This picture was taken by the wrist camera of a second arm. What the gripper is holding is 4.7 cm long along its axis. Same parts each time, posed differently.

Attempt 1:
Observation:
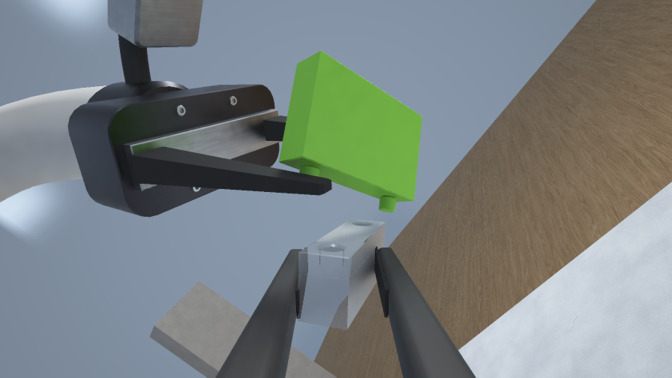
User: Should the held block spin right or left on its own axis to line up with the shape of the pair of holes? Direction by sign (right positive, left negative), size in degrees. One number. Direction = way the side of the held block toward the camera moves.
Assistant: +31

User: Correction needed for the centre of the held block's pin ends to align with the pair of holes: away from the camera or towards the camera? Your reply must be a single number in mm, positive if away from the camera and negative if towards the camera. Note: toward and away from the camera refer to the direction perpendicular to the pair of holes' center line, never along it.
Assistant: 0

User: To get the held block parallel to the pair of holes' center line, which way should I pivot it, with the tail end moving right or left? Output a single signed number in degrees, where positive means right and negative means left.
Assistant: -6
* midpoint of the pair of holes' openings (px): (349, 234)
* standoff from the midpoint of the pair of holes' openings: 14 mm

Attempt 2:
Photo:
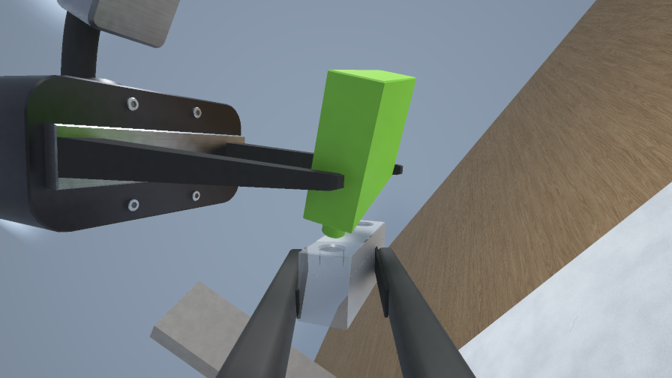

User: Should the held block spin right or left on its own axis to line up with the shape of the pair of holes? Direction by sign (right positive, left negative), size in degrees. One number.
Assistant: -1

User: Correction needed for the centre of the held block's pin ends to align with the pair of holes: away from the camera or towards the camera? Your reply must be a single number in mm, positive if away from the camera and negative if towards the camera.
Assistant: +15

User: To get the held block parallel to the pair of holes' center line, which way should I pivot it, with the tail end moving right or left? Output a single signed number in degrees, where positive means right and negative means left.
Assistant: -10
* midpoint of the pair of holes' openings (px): (349, 234)
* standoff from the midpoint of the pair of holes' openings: 13 mm

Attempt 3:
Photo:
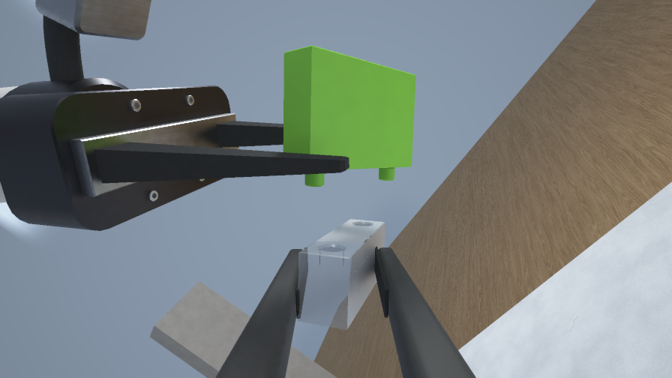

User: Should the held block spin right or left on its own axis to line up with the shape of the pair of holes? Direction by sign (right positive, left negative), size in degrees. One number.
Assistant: +26

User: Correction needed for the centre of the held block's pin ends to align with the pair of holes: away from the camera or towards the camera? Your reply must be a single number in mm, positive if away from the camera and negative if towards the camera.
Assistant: -6

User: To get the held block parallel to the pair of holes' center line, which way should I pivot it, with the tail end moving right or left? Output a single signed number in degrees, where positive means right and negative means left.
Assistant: 0
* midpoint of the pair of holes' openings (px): (349, 234)
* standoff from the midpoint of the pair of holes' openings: 20 mm

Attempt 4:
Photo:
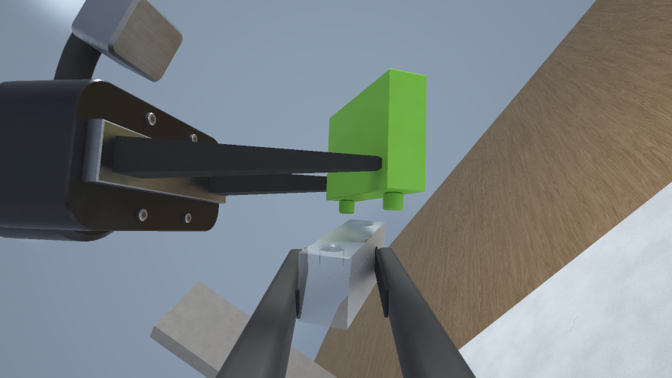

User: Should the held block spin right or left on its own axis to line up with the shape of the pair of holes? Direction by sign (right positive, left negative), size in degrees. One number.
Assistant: -38

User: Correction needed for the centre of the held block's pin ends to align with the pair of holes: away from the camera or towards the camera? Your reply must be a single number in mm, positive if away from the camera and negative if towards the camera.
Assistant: -3
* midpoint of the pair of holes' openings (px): (349, 234)
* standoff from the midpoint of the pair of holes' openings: 9 mm

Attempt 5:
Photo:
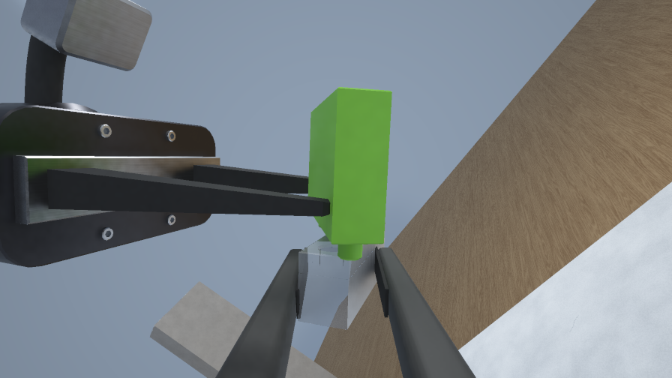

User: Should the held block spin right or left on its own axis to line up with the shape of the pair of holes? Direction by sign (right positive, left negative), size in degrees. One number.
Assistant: -28

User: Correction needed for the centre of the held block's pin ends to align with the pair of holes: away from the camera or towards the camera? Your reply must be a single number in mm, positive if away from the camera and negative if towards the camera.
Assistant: +19

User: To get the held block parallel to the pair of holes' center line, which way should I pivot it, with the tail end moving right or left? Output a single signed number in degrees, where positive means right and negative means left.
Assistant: -1
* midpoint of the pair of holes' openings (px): (349, 234)
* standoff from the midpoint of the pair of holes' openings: 2 mm

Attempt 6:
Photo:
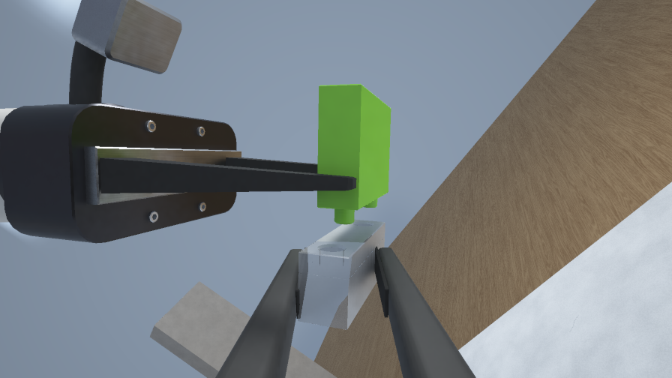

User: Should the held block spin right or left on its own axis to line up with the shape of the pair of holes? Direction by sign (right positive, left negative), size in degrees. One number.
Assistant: -1

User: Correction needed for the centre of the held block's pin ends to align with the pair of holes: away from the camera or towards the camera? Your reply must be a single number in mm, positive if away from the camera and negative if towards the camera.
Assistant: -6

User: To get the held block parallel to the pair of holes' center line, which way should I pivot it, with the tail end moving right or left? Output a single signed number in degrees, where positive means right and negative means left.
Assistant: 0
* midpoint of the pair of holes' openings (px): (349, 234)
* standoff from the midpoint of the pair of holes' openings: 7 mm

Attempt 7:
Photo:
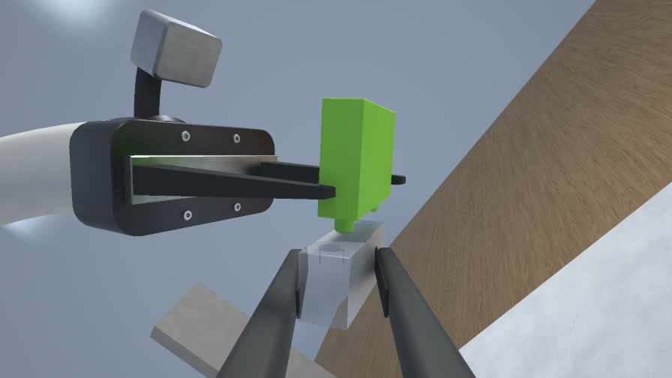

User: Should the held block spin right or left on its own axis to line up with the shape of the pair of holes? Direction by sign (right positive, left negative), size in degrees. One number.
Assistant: 0

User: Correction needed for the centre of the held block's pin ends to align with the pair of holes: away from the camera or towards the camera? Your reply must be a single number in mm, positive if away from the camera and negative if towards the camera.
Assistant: -9

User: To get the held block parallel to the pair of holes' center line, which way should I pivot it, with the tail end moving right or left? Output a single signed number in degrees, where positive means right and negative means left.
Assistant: -1
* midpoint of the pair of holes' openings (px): (349, 234)
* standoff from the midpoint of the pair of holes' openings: 4 mm

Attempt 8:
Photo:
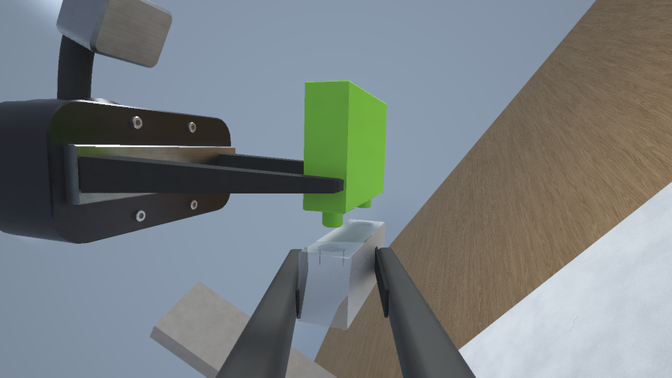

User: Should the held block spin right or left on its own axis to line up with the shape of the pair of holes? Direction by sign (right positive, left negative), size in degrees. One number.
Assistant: 0

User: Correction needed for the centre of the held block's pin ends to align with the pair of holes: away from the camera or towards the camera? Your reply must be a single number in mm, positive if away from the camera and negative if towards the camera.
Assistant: 0

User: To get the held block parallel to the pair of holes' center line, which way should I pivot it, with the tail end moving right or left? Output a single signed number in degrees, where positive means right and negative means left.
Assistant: 0
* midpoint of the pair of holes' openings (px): (349, 234)
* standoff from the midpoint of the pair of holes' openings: 8 mm
